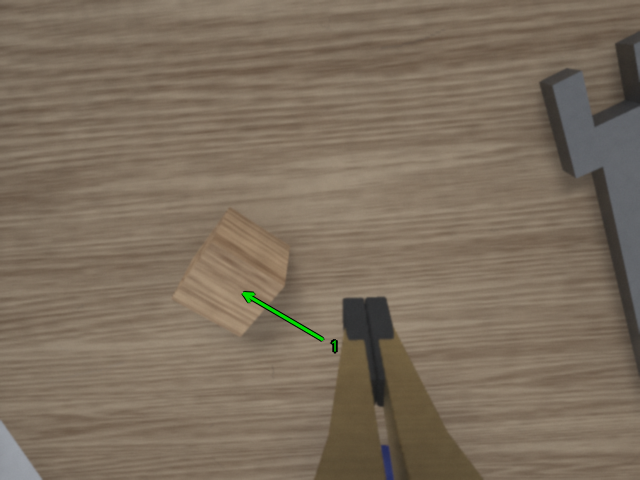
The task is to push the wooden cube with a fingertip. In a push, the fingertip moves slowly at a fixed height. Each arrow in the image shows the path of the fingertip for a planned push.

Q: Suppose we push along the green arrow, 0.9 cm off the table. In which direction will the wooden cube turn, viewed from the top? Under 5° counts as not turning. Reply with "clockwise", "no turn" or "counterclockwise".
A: clockwise
